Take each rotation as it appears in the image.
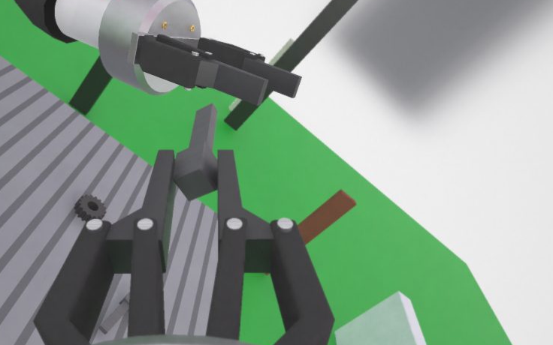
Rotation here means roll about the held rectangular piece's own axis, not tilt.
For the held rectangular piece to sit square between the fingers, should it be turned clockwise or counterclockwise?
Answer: Clockwise
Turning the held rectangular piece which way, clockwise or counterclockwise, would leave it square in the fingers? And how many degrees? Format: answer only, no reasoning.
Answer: 29 degrees clockwise
